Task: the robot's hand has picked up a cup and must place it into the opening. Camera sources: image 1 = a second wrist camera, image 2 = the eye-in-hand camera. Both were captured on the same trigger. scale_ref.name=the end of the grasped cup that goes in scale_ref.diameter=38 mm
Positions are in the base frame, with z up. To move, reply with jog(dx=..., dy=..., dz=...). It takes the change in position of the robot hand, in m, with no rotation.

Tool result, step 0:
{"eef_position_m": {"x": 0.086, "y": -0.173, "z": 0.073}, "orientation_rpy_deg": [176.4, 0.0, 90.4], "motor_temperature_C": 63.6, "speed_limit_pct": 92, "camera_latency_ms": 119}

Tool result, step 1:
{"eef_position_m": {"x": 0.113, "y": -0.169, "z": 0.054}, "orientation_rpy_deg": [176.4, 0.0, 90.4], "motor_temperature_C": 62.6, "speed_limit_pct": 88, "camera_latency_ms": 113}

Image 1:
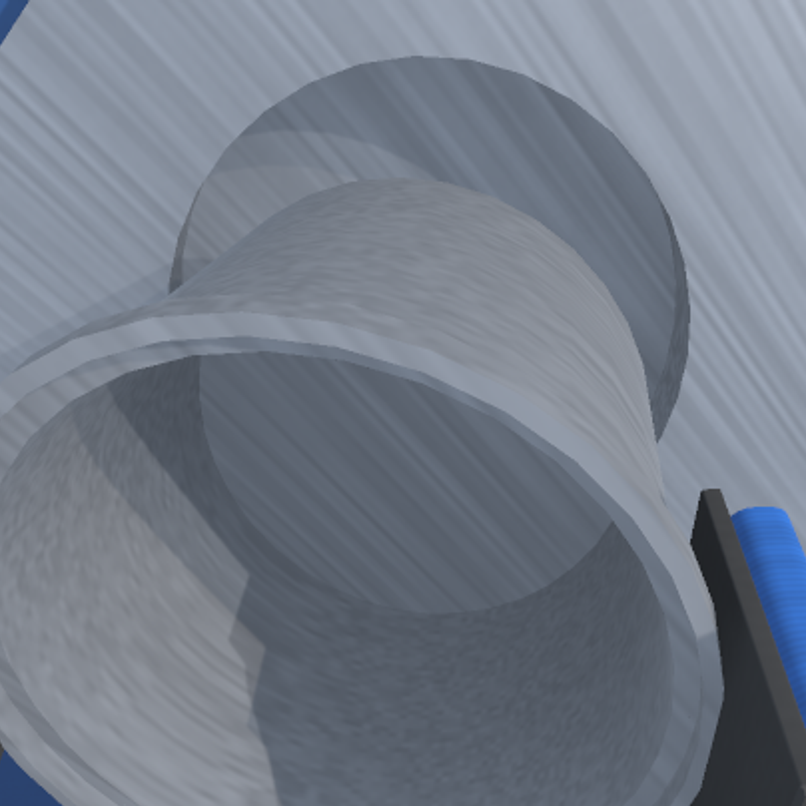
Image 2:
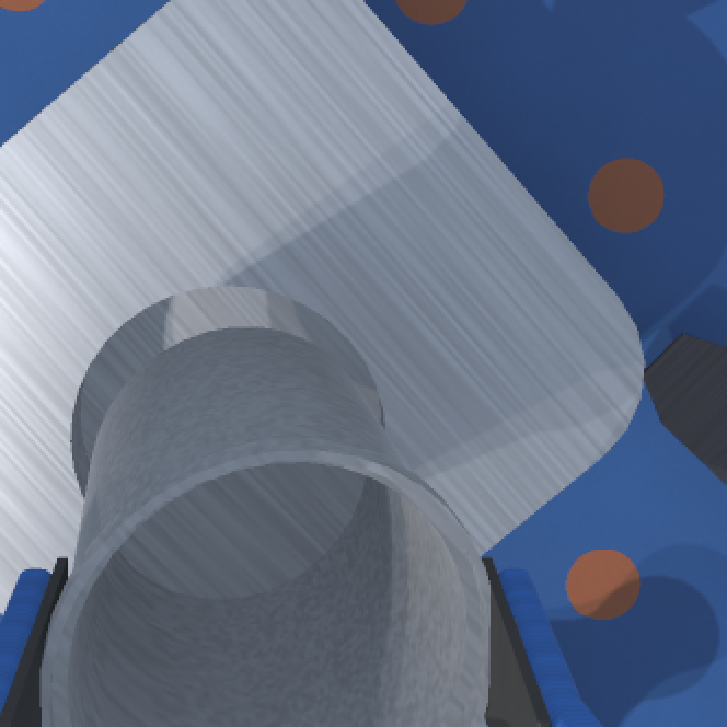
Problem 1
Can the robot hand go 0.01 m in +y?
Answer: jog(dx=0.000, dy=0.010, dz=0.000)
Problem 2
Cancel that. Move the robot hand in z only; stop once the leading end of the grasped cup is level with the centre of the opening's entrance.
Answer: jog(dx=0.000, dy=0.000, dz=-0.009)
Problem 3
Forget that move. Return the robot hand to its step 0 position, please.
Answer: jog(dx=-0.027, dy=-0.004, dz=0.019)
